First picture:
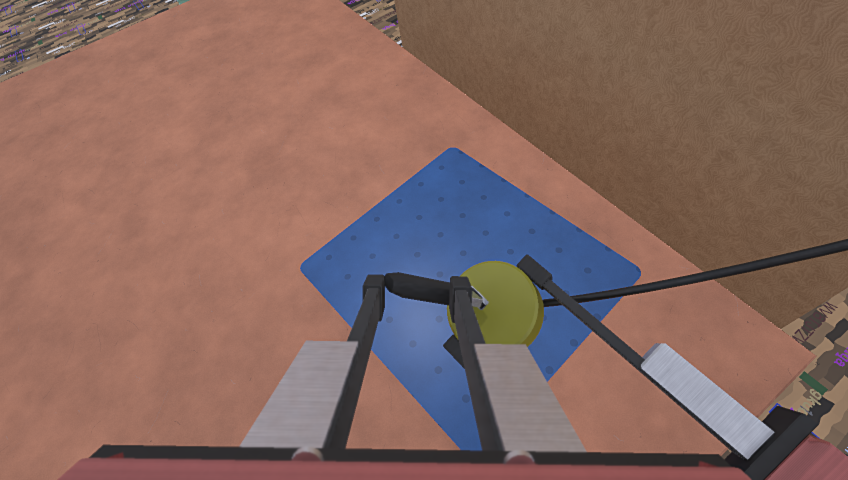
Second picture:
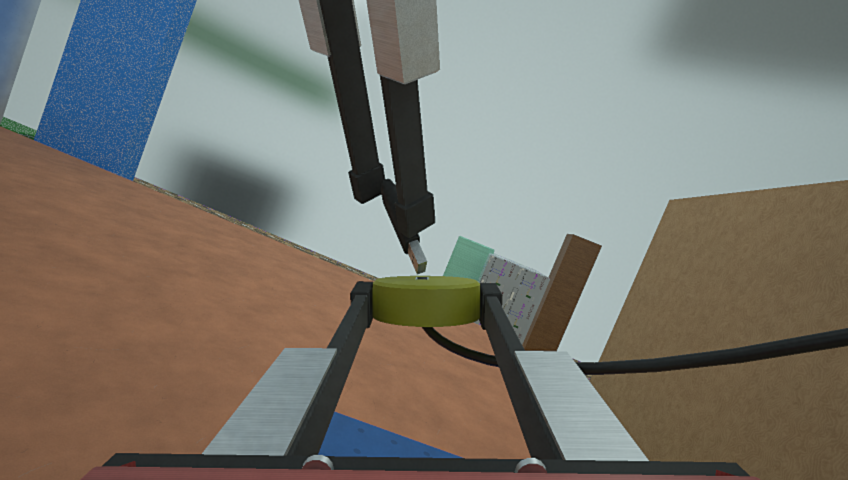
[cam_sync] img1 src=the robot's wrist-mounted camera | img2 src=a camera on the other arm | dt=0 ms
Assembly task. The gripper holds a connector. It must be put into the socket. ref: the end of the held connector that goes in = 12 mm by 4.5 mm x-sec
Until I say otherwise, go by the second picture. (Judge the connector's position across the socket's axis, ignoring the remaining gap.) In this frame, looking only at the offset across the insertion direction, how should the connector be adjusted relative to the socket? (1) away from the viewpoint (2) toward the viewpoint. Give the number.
1
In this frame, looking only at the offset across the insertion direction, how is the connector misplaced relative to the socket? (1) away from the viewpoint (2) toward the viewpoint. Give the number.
2
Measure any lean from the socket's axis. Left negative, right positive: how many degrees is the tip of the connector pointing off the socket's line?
23°
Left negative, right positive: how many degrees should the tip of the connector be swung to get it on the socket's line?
-23°
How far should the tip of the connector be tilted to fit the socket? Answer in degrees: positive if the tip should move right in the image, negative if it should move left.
-23°
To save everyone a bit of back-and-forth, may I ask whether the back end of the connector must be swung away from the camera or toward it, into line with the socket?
Toward
